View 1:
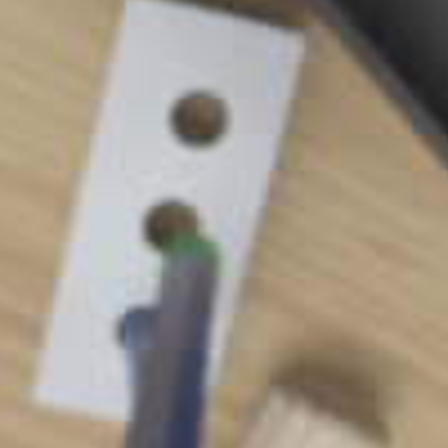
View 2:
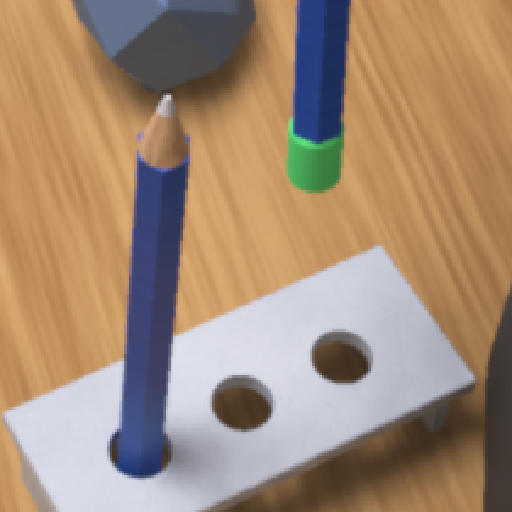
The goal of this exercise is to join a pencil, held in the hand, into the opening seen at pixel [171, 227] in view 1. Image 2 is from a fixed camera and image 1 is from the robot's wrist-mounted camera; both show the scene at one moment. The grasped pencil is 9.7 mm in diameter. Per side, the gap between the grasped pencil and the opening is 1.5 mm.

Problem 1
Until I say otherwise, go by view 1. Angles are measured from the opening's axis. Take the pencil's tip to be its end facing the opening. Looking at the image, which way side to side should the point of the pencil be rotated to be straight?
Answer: Left
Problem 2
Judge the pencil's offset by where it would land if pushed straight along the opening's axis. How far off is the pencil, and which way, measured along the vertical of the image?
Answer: 11.2 mm toward the top
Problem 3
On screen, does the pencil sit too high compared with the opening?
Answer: Yes
